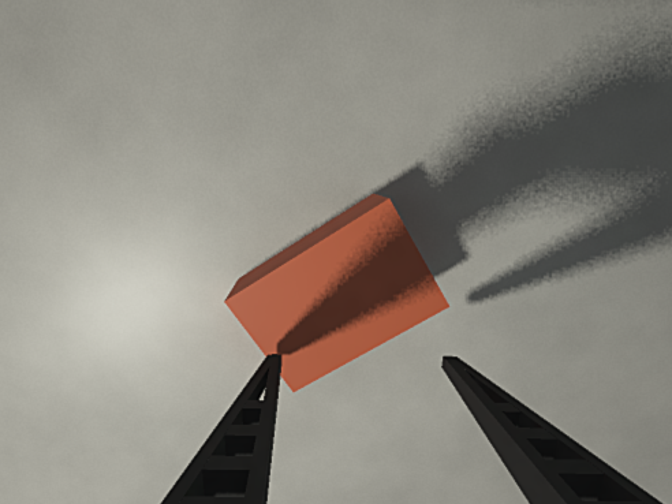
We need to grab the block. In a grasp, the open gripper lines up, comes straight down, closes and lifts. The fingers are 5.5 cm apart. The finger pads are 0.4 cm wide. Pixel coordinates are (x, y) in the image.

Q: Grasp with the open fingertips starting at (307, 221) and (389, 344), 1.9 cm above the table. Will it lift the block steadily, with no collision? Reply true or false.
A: true
